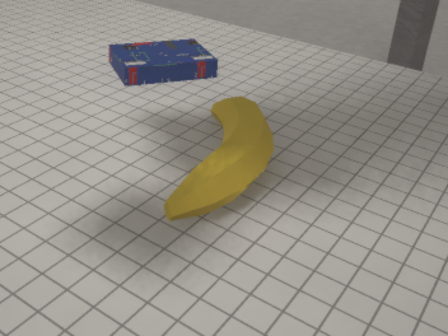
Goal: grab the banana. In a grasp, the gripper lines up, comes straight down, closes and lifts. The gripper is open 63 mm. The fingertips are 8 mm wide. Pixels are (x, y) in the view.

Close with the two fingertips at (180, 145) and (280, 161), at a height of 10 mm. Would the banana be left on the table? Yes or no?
No
